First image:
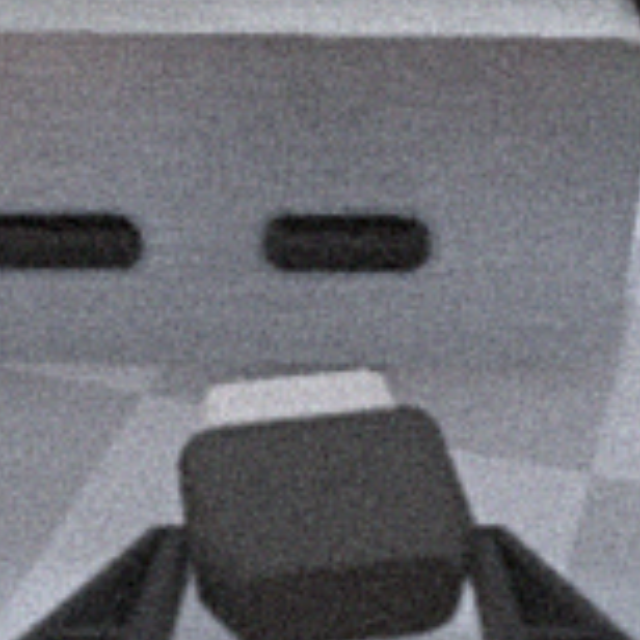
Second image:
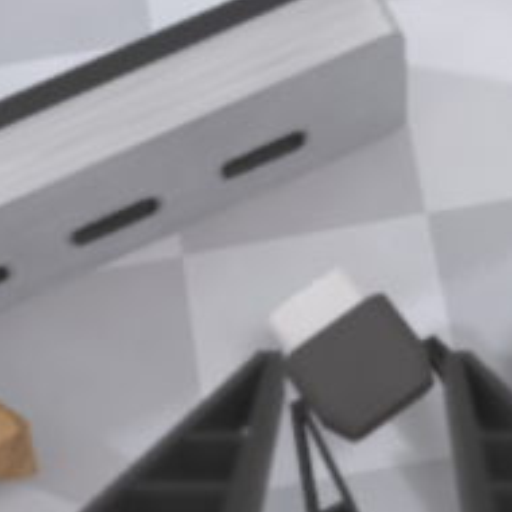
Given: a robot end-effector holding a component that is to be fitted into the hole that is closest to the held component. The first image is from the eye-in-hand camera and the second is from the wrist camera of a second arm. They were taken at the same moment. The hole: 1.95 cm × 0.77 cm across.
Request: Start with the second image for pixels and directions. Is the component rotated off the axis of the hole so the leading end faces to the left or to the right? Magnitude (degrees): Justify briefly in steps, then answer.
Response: Leading end at (305, 295)
20 mm back along its center line: (364, 372)
If it were straight, that would be at (348, 382)
The difference has a component of 18.4 px to the right
At about 5.13 px/mm, that's 18.4 / 5.13 = 3.6 mm
Its back end leans asin(3.6 / 20) = 10° that way, so its leading end points to the left
Answer: Left, 10°
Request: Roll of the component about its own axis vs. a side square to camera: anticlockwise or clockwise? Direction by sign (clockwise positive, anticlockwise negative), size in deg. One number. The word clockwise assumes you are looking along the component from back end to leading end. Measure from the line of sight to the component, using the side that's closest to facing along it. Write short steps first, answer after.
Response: Across its leading end, its midline runs from (266, 322) to (343, 269)
Square to the camera, that would run from (267, 324) to (343, 267)
So it's rolled about 7° clockwise
Answer: 7
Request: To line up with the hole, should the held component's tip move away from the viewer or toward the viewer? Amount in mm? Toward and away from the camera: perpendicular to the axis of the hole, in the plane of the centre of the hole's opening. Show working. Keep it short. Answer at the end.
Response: The second image: leading end at (305, 295), hole at (263, 155)
The first image: leading end at (294, 404), hole at (346, 244)
Let g be the gap along the axis, d the offset away from the second image's camera, and s the offset to the right in the second image
s ≈ -5.2 mm
In the second image it looks 28.4 mm out along the axis: 0.9 g + 0.44 d = 28.4
In the first image it looks 15.8 mm out along the axis: 0.51 g + 0.86 d - 0.06 s = 15.8
Solving: g = 32.0 mm, d = -1.0 mm
Answer: Away, 1.0 mm
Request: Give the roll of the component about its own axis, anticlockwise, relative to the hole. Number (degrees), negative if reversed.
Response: 1
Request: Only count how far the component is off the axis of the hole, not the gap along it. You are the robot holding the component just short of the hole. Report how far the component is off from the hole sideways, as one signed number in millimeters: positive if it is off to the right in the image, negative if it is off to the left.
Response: -5.2 mm
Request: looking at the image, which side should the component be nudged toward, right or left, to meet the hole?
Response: right
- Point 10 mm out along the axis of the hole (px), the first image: (346, 290)
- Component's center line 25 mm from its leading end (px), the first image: (338, 569)
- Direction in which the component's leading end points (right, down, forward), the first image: [-0.18, -0.64, 0.75]
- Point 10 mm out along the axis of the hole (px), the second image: (283, 194)
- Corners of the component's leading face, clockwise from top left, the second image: (264, 317), (342, 262), (344, 275), (268, 328)
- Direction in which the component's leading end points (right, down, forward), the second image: [-0.59, -0.76, 0.26]
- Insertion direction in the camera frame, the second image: [-0.43, -0.86, 0.27]
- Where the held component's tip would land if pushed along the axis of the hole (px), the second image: (240, 163)
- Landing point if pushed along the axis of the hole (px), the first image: (301, 238)
